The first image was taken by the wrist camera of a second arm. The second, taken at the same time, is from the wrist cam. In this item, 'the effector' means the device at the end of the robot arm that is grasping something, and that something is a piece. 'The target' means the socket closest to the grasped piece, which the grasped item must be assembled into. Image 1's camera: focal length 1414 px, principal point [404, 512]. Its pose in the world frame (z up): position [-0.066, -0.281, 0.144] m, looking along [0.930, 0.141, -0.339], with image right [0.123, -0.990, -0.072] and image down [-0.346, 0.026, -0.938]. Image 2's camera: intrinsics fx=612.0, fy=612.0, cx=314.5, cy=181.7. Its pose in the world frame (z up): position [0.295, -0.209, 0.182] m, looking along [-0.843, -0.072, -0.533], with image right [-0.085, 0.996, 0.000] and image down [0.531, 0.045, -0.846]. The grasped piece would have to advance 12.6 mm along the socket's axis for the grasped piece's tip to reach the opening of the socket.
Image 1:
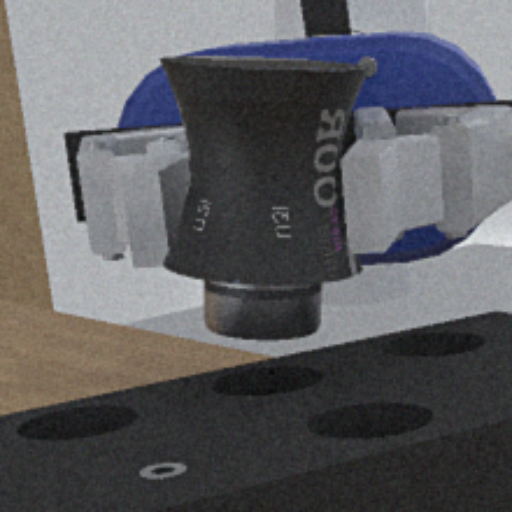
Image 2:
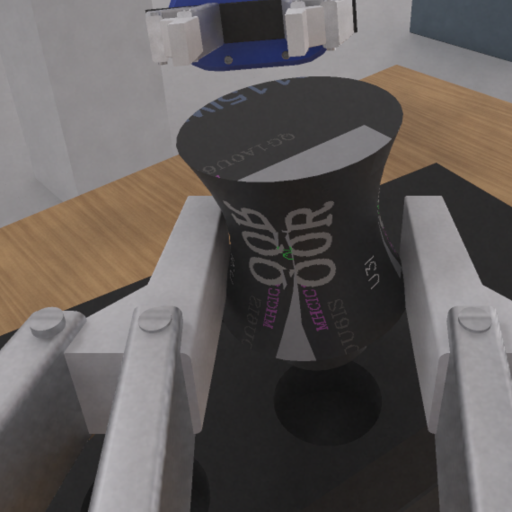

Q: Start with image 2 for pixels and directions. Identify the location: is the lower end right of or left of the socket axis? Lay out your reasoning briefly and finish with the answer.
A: Lower end at [321, 330], socket at [327, 397]
Gap along the axis ≈ 12.6 mm
Pushed straight in, it lands at [321, 370]
Its miss has a component of 6.8 px left
Scale that way ≈ 4.57 px/mm
Offset = 6.8 / 4.57 = 1.5 mm
So: left
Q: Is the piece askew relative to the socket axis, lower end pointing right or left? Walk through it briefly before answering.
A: Lower end at [321, 330]
30 mm back along its center line: [303, 215]
If it were straight, that would be at [322, 214]
The difference has a component of 18.8 px left
At about 5.35 px/mm, that's 18.8 / 5.35 = 3.5 mm
Its tail end leans asin(3.5 / 30) = 7° that way, so its lower end points right
So: right
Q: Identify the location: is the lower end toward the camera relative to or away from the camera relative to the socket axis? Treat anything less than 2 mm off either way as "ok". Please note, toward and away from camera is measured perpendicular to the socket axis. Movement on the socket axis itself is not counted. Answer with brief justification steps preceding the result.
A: Image 2: lower end at [321, 330], socket at [327, 397]
Image 1: lower end at [262, 327], socket at [267, 380]
Let g be the gap along the axis, d the offset away from image 2's camera, and s the offset to the right in image 2
s ≈ -1.5 mm
In image 2 it looks 13.5 mm out along the axis: 0.62 g + 0.78 d + 0.01 s = 13.5
In image 1 it looks 10.5 mm out along the axis: 0.97 g - 0.24 d + 0.04 s = 10.5
Solving: g = 12.7 mm, d = 7.2 mm
So: away
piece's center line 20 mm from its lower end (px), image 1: [263, 224]
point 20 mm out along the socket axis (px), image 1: [257, 283]
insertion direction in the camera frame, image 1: [0.07, 0.94, 0.34]
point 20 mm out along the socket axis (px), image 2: [328, 330]
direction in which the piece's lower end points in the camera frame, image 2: [0.12, 0.84, 0.53]
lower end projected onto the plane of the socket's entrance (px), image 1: [269, 389]
